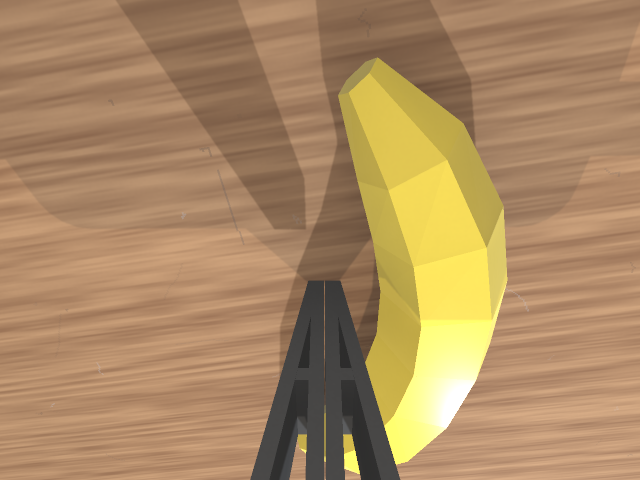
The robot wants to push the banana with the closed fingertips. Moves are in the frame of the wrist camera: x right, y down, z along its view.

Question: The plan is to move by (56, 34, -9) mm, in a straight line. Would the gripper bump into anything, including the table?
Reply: Yes

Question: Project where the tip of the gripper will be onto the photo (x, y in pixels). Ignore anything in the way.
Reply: (580, 461)
